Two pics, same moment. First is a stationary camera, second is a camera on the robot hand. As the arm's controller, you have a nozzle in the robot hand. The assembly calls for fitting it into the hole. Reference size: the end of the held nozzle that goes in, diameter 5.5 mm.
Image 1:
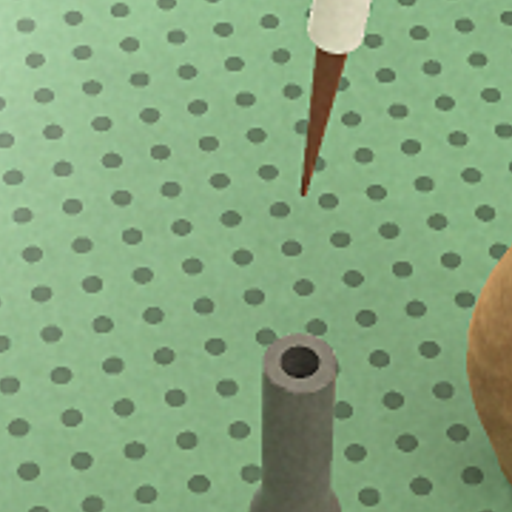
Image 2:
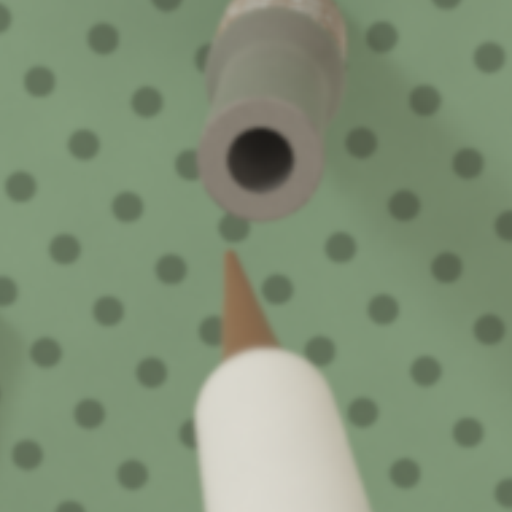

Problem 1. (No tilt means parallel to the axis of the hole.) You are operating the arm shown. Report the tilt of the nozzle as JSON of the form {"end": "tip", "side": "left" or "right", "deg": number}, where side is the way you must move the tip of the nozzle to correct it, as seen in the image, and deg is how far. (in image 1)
{"end": "tip", "side": "right", "deg": 6}
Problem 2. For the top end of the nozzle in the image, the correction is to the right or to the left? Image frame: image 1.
left
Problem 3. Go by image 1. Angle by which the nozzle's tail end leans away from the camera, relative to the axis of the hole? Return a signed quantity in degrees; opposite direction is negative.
-2
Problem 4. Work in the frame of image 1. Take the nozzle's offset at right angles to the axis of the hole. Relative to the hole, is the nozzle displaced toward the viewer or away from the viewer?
Away from the viewer
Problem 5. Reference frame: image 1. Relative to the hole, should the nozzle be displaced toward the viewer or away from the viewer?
Toward the viewer
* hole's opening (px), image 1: (299, 362)
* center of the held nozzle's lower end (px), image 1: (303, 194)
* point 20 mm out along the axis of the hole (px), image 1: (302, 296)
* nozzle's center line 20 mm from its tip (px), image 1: (318, 120)
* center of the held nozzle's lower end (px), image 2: (230, 255)
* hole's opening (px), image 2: (260, 160)
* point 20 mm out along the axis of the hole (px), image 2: (252, 201)
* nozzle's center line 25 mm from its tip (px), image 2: (248, 340)
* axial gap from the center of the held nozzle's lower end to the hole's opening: 46.7 mm
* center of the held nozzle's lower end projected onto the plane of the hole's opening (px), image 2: (252, 147)
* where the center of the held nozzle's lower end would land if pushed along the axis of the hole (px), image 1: (298, 355)
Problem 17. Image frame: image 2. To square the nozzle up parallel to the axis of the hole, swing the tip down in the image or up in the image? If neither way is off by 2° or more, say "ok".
ok
